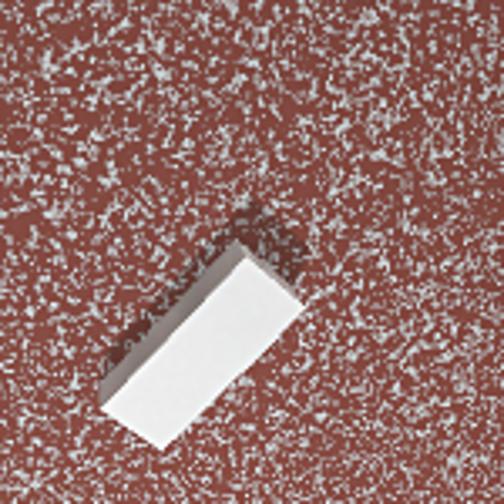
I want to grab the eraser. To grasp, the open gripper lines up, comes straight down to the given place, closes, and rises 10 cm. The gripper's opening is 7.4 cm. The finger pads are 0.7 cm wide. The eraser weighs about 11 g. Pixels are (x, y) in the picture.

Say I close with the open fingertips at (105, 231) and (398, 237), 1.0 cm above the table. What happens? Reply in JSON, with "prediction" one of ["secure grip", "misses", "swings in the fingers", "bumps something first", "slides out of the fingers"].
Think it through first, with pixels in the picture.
Way in: clear.
Between the pads: nothing. They close 0.2 cm to the side of it.
Answer: {"prediction": "misses"}
